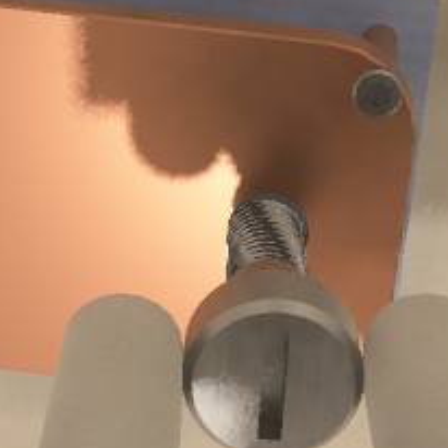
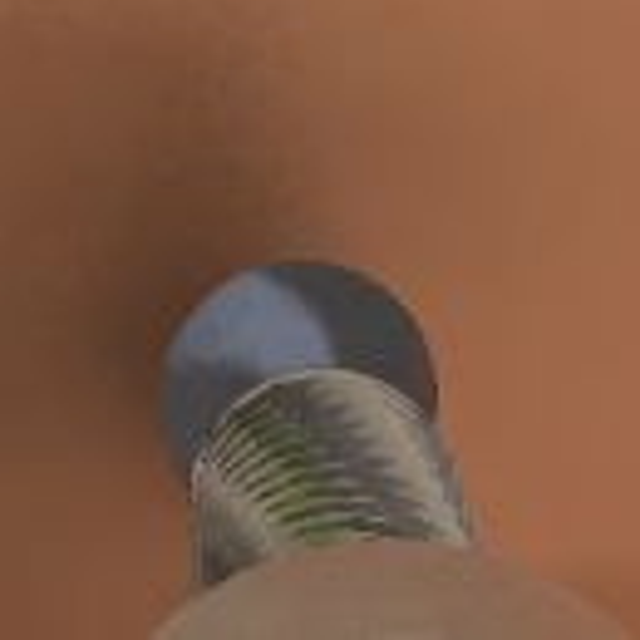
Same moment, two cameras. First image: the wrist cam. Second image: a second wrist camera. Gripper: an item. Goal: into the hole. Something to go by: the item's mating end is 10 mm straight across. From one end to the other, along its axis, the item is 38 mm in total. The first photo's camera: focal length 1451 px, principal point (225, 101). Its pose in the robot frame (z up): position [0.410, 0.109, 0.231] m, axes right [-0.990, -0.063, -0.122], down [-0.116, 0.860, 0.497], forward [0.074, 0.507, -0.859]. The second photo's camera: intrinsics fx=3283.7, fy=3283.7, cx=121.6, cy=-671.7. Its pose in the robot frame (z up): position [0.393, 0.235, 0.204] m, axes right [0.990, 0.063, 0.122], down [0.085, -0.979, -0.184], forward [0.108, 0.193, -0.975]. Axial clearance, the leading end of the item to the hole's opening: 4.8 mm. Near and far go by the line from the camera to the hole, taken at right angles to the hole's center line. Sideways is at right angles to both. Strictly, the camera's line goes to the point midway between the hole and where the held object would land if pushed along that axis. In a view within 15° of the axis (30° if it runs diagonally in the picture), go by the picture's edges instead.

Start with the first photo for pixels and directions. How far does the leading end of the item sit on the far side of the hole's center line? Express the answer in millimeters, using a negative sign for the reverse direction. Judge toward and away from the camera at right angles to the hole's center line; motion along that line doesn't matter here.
-2
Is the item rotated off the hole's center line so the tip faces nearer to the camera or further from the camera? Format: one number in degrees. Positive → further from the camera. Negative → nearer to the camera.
1
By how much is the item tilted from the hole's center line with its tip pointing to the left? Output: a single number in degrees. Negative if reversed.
6
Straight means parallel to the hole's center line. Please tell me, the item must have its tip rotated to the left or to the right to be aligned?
To the right.
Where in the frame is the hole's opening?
(268, 231)
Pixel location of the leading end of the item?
(264, 233)
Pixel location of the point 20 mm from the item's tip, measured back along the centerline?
(268, 305)
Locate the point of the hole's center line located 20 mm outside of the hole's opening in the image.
(254, 301)
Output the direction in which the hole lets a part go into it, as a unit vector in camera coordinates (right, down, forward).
[0.11, -0.33, 0.94]
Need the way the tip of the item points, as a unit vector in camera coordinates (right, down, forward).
[0.00, -0.33, 0.94]
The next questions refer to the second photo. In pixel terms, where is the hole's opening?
(298, 401)
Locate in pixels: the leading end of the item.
(323, 495)
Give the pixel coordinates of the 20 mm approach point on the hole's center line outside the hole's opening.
(400, 602)
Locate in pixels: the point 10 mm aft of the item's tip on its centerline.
(341, 601)
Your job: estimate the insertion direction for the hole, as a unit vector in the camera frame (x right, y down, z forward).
[-0.11, 0.00, 0.99]
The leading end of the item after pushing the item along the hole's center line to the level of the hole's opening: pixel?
(301, 451)
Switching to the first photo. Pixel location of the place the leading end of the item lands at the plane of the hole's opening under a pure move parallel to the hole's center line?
(267, 217)
